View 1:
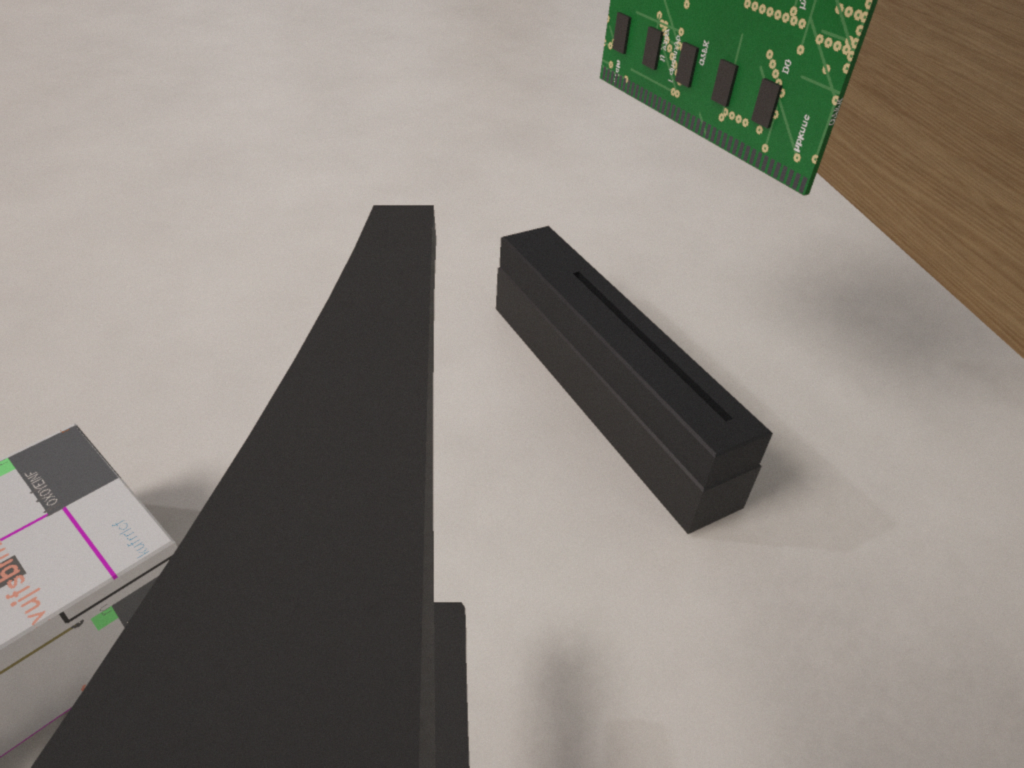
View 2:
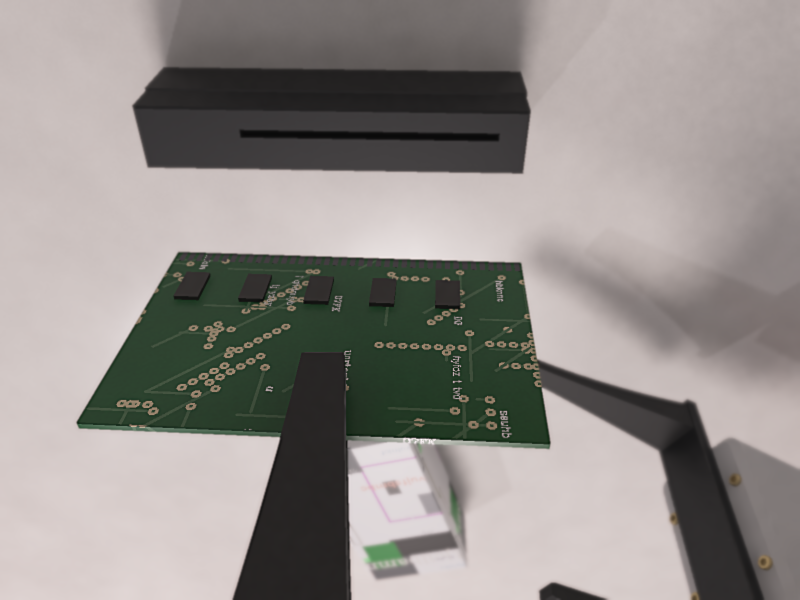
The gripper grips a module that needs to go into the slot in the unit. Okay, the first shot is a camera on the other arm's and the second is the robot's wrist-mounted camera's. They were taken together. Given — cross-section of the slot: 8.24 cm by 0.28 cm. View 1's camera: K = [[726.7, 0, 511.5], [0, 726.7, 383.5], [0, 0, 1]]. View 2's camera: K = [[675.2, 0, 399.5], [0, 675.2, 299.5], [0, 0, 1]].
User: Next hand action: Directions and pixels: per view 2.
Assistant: It's lined up and straight, so push it straight in.
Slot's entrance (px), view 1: (644, 338)
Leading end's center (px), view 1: (689, 128)
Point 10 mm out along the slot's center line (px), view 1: (649, 313)
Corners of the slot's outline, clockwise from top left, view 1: (573, 274), (580, 272), (731, 416), (724, 419)
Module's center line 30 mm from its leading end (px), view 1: (718, 0)
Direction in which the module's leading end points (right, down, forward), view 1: [-0.06, 0.76, 0.65]
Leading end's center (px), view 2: (348, 259)
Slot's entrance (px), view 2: (369, 135)
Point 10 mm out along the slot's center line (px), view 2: (366, 149)
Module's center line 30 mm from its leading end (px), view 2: (330, 340)
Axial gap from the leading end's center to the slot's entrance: 68.9 mm
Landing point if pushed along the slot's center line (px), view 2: (368, 136)
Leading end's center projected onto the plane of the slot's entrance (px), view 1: (643, 337)

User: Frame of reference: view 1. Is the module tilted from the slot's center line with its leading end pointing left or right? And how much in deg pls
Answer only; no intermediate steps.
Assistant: 0 degrees
